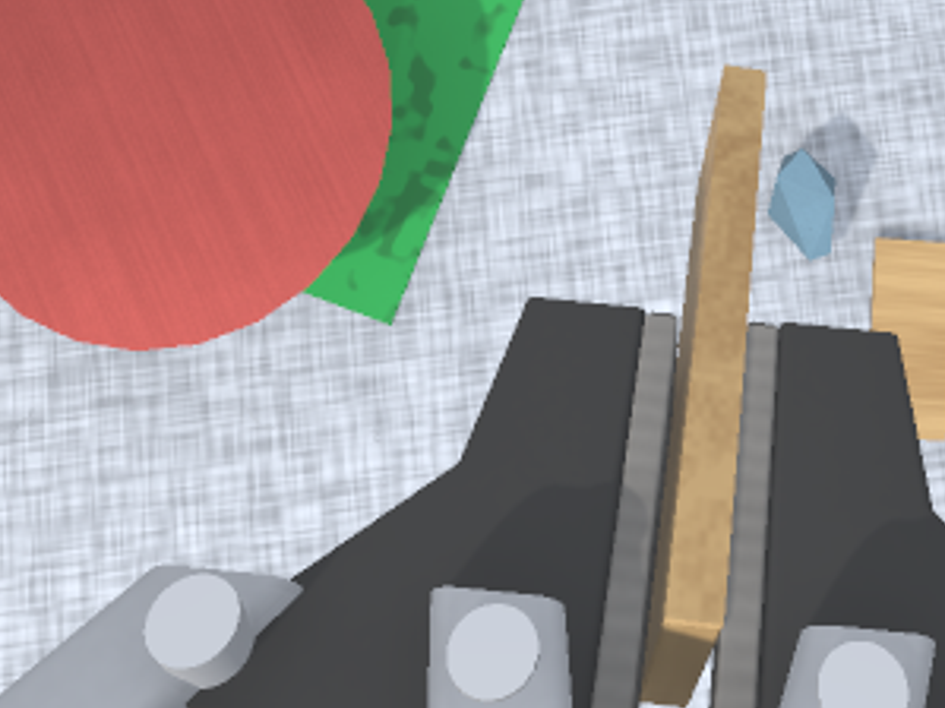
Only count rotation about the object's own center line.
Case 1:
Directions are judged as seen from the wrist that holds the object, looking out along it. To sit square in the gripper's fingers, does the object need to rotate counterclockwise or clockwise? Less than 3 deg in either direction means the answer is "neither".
Counterclockwise

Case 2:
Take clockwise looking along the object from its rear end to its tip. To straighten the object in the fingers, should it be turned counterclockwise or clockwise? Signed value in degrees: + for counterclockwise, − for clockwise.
4.9
